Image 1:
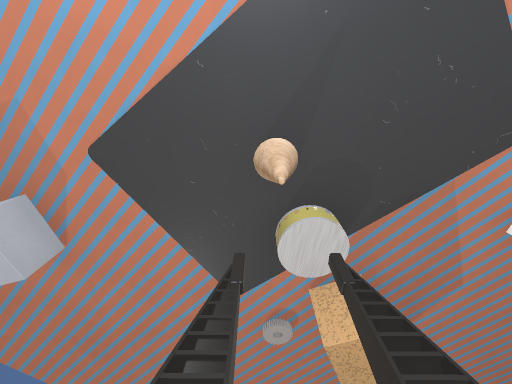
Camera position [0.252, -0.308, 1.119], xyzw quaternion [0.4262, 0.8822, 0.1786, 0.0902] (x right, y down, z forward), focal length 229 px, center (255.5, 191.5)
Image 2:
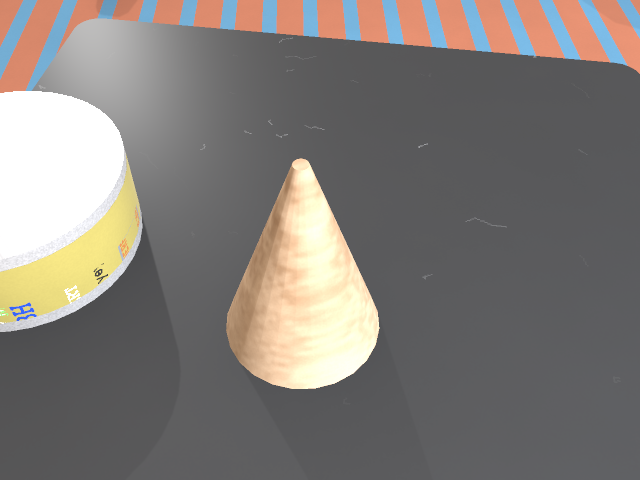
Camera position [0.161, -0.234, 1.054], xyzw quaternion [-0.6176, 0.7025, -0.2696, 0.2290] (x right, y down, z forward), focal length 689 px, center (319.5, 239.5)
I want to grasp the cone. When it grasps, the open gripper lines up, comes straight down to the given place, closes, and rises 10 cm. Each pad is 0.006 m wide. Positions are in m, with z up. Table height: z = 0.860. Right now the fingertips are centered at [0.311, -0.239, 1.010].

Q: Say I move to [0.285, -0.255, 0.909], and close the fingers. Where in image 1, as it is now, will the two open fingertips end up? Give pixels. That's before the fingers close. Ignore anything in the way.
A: [253, 162] and [305, 162]

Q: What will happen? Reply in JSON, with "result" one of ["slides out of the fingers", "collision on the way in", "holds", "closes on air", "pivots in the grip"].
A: {"result": "slides out of the fingers"}
